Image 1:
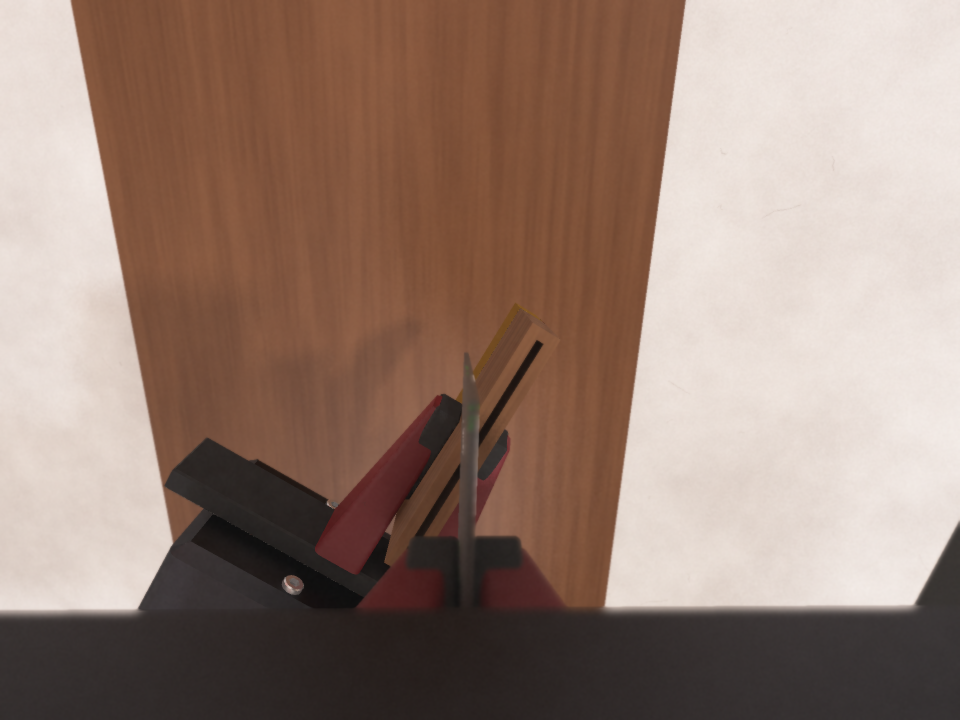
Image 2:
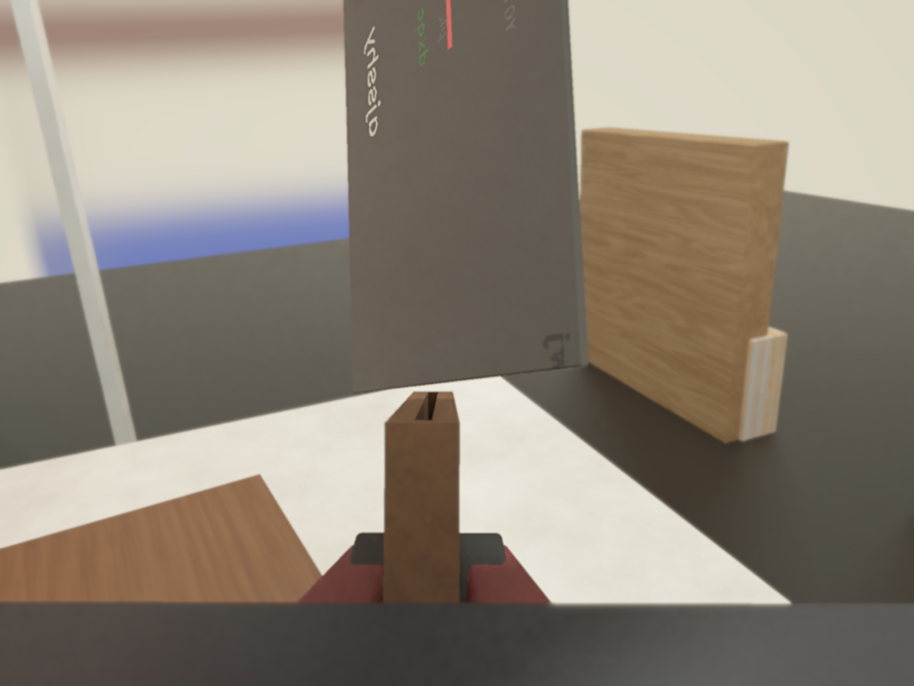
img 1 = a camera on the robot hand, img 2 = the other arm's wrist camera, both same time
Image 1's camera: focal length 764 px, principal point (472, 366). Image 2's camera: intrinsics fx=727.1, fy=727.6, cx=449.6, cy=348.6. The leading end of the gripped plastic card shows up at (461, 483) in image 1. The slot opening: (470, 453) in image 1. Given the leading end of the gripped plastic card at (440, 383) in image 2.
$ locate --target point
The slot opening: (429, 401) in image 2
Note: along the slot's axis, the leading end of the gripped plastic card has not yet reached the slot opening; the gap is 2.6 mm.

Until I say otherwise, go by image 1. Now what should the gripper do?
Swing the gripped plastic card's back end 5.2 degrees away from the camera, pivoting on its tip. Turn it 29.2 degrees clockwise, as seen from its back end. Shift the gripped plastic card 1.8 mm right and 5.6 mm towards the camera. Then slide it straight in.
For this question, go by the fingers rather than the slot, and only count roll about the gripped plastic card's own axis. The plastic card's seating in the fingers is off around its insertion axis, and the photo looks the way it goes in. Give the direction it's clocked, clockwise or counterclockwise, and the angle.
clockwise, 2.5°
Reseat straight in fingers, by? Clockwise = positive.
-2.5°
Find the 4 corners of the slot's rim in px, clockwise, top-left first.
(535, 342), (541, 346), (408, 559), (401, 556)
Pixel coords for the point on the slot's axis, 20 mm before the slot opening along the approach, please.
(471, 483)
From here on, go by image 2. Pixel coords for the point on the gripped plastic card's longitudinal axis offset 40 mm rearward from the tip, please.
(428, 68)
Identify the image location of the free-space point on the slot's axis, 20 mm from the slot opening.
(430, 247)
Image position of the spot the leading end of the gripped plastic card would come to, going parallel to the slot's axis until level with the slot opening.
(439, 404)
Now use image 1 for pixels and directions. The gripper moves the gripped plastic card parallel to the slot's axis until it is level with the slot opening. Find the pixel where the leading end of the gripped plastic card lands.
(461, 479)
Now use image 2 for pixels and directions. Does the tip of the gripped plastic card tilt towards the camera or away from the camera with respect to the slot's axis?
towards
